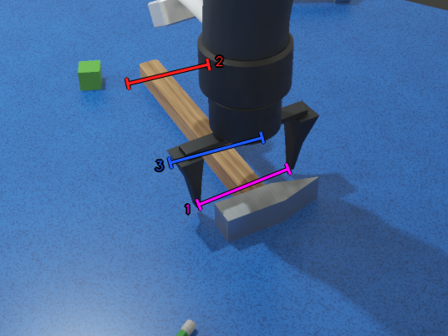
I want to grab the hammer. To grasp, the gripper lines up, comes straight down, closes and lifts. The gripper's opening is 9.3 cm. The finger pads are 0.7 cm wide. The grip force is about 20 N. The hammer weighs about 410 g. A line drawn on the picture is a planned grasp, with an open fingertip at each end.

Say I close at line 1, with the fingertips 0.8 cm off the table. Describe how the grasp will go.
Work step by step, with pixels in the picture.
Open fingertips: [198, 204] and [288, 168]
Way in: clear.
The fingers overlap it by 1.0 cm from their tips.
Width at the pads: 2.2 cm
Once gripped, the pads press on it head-on.
Weight: about 410 g
Center of mass: [250, 195], 1.7 cm horizontally from the middle of where it's gripped
The pads can hold that.
Answer: It's held firmly, and lifts cleanly.
